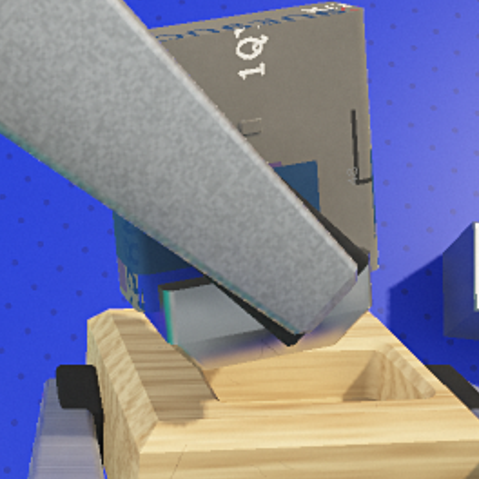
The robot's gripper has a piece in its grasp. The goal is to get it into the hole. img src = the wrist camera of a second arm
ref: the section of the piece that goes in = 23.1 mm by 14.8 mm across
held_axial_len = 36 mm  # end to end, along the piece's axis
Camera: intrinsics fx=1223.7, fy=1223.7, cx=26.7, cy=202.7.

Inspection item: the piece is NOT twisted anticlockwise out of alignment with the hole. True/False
False

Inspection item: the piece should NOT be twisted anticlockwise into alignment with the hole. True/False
True

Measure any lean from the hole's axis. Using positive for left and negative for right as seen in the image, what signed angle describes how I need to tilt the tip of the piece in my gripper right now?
7.6°

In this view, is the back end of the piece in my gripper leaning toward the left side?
Yes

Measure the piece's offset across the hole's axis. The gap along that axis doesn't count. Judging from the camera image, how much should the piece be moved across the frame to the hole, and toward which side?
6 mm toward the right

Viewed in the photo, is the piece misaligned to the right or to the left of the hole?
Left

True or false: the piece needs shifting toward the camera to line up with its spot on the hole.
False

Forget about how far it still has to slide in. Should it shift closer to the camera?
No

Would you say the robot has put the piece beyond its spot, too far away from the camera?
No
